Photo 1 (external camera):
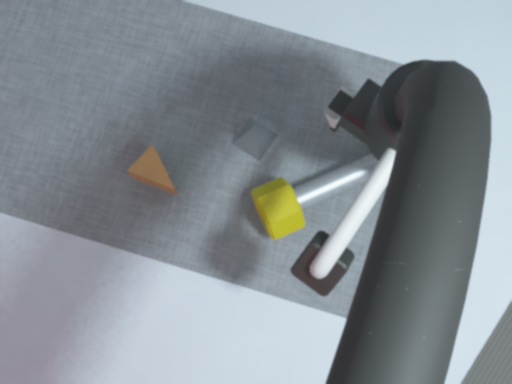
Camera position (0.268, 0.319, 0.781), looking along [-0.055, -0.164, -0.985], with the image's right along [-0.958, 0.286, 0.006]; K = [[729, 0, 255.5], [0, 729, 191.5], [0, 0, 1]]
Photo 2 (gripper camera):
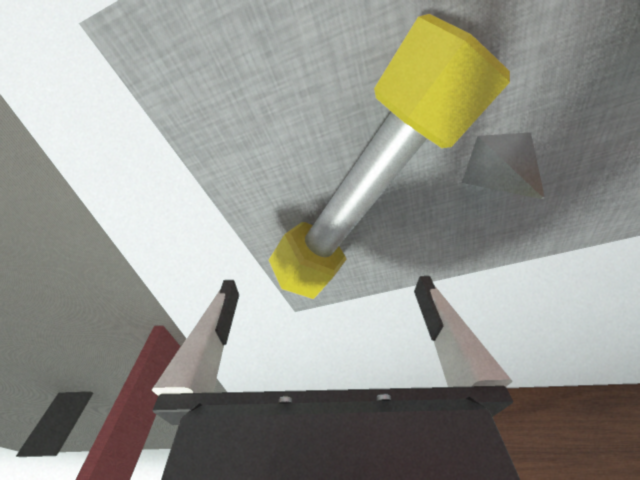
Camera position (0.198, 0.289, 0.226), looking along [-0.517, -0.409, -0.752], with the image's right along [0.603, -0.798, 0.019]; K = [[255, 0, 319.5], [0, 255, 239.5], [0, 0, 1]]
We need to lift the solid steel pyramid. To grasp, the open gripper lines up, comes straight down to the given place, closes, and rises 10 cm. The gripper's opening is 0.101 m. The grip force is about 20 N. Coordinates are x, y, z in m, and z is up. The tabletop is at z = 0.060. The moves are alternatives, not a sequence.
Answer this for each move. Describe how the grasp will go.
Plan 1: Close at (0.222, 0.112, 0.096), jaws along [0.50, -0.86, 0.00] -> A finger catches its edge, and pushes it aside.
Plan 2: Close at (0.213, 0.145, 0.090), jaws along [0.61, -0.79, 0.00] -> It's held firmly, and lifts cleanly.
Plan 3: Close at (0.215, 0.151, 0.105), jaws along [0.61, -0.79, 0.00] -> It's held firmly, and lifts cleanly.
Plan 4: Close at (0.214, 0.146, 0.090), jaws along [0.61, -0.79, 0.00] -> It's held firmly, and lifts cleanly.
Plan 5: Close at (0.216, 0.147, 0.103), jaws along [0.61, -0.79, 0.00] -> It's held firmly, and lifts cleanly.
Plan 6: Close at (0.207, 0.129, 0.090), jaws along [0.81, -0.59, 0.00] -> The fingers miss it, and close on air.
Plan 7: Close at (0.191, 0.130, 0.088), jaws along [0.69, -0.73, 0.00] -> The fingers miss it, and close on air.
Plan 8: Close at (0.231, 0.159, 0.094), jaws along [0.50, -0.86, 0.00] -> A finger hits the dumbbell on the way in.
